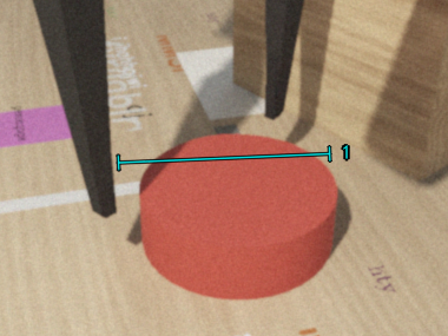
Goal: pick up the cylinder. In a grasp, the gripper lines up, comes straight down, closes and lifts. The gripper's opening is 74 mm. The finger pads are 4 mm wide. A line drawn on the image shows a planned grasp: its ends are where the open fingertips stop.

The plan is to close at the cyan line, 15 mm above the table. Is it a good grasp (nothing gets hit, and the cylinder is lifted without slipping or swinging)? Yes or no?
No
